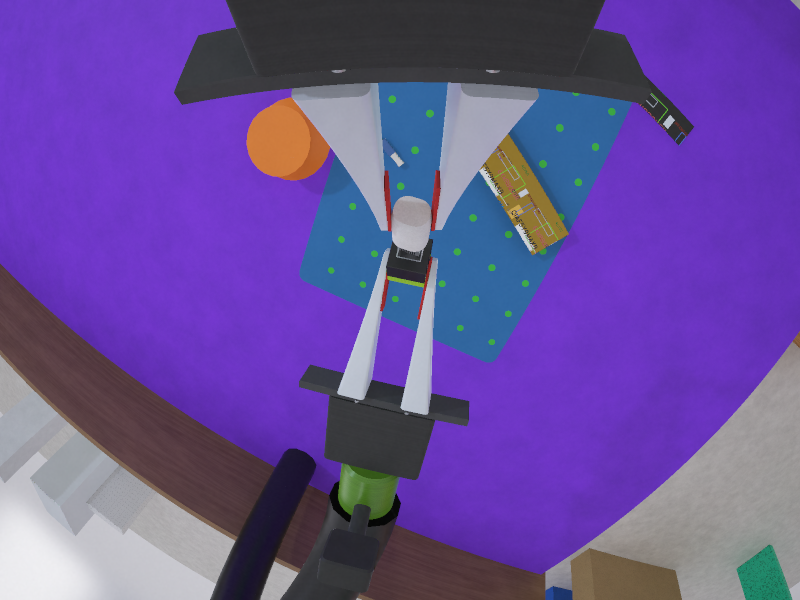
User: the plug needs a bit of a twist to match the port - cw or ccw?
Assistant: ccw
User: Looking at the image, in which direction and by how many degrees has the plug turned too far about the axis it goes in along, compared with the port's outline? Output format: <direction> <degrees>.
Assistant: clockwise 6
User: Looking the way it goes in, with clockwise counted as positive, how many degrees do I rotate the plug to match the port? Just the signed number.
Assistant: -6
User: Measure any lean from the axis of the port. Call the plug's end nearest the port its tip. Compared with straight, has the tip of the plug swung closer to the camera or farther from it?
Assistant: farther
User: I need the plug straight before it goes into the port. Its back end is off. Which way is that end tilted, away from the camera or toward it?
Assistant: Toward the camera.
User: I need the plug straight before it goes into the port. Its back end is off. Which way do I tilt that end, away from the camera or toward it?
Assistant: Away from the camera.
